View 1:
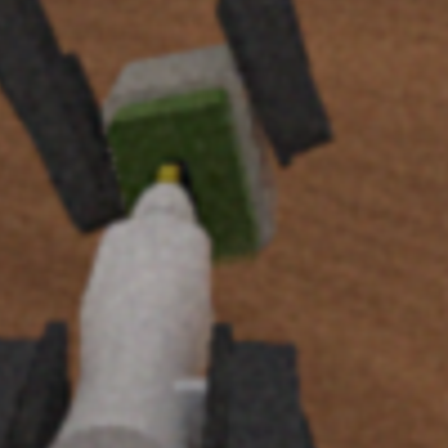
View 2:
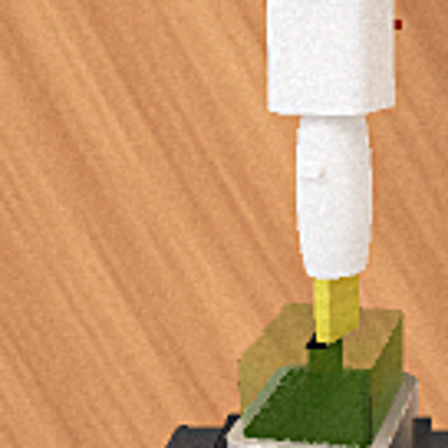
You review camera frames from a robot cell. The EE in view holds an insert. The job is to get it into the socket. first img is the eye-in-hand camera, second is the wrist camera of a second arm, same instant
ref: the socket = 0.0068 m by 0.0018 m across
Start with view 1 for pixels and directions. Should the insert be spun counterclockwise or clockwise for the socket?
Counterclockwise
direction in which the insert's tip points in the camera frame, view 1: [0.02, -0.19, 0.98]
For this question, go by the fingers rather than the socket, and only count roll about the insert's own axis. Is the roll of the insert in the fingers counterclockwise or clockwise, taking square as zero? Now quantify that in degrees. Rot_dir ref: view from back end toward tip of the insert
0°
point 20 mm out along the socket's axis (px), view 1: (165, 253)
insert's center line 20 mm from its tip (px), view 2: (333, 129)
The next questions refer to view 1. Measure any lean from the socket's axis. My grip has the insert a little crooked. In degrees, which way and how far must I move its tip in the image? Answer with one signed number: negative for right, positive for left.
-2°
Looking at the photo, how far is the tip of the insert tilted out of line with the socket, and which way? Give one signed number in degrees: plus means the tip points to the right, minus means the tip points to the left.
-2°
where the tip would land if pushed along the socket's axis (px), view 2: (338, 337)
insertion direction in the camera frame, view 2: [0.00, 0.98, 0.20]
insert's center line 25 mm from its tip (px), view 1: (153, 286)
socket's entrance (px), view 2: (324, 335)
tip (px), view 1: (169, 194)
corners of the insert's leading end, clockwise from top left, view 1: (161, 164), (176, 164), (177, 224), (162, 224)
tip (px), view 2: (338, 333)
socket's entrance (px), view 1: (182, 192)
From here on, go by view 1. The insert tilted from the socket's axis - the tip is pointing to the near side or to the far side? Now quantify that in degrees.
2° to the near side
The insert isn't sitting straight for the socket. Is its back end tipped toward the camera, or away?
Away
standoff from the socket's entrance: 0.3 mm
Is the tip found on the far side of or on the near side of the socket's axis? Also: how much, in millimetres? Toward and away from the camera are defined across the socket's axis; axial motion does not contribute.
0.5 mm to the far side
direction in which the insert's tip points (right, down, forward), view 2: [0.01, 0.99, 0.15]
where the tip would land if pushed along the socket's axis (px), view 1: (169, 193)
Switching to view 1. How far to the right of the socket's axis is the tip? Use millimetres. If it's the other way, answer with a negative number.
-1.3
